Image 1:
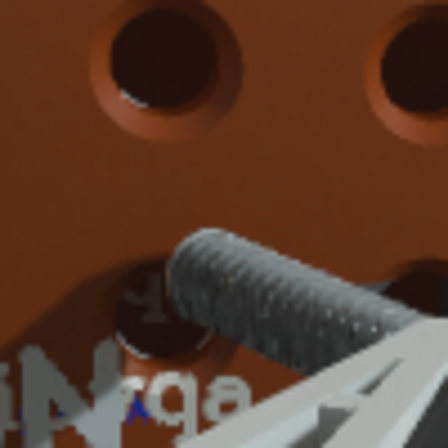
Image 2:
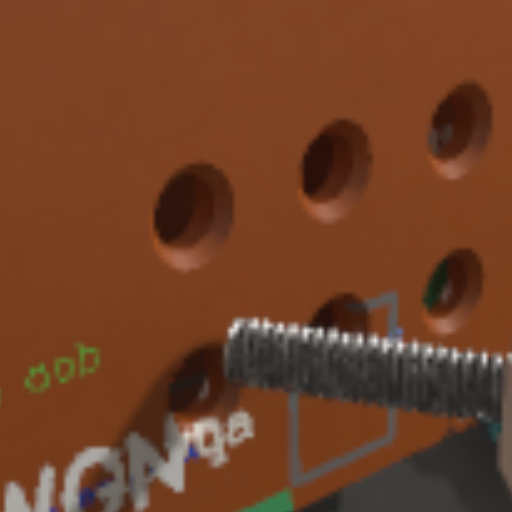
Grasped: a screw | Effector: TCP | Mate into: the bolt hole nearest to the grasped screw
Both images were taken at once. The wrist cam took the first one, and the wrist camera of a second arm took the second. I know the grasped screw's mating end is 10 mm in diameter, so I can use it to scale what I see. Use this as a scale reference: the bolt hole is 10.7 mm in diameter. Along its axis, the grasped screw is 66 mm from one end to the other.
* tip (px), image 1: (204, 274)
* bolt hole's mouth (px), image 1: (169, 328)
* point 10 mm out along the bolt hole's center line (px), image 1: (178, 360)
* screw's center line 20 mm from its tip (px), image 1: (326, 329)
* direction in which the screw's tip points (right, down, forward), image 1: [-0.72, -0.32, 0.61]
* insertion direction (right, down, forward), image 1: [-0.32, -0.37, 0.87]
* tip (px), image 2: (234, 351)
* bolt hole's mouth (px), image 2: (204, 392)
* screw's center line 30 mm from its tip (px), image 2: (434, 380)
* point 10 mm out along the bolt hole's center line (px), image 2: (248, 415)
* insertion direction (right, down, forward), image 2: [-0.65, -0.41, 0.64]
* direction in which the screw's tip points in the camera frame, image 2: [-0.93, -0.19, 0.31]
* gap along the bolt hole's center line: 4 mm
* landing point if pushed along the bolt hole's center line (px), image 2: (218, 343)
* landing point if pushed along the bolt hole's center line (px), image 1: (200, 264)
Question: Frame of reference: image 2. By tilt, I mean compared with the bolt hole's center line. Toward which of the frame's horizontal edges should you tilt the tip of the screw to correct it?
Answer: Toward the top edge
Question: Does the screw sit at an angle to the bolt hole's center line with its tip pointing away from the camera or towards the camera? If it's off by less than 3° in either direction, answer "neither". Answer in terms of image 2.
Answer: towards
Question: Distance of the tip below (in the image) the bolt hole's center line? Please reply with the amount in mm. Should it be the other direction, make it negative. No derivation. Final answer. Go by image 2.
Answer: -7
